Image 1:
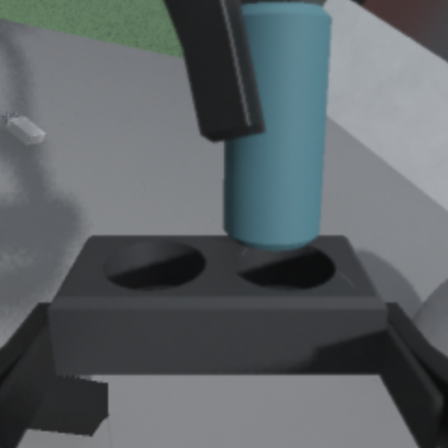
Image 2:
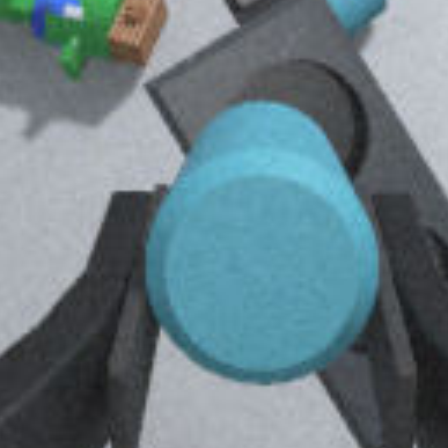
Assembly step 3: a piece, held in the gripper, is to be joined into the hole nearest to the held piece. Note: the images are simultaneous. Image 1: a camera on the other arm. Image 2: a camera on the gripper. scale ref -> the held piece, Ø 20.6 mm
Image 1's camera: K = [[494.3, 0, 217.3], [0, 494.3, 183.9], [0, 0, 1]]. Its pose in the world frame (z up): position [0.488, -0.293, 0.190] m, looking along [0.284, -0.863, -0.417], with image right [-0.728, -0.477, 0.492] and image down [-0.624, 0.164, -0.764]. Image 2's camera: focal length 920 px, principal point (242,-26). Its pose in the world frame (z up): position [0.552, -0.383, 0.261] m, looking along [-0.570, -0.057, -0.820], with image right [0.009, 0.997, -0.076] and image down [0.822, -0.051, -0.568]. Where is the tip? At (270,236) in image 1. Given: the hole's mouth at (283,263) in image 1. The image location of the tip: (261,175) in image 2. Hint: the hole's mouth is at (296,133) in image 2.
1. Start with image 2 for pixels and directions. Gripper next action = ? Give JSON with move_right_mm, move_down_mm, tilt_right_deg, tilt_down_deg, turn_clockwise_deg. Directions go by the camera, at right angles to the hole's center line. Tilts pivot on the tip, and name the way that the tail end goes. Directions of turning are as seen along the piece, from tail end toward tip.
{"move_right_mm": 5.1, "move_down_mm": -5.4, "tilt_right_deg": 5, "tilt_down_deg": -3, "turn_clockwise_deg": 0}
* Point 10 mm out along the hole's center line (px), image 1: (285,218)
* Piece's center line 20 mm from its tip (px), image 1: (273,144)
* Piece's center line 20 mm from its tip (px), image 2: (261,206)
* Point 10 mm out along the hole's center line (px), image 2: (306,140)
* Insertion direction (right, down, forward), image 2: [-0.07, 0.09, 0.99]
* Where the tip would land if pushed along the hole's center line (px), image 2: (260,173)
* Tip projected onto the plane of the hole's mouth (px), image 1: (270,247)

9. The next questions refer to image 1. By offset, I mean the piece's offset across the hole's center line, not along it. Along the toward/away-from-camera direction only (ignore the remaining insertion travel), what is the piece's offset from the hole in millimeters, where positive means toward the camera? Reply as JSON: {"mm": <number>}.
{"mm": -7}

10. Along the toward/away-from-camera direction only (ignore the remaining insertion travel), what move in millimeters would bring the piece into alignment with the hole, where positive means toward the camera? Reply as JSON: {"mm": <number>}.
{"mm": 7}
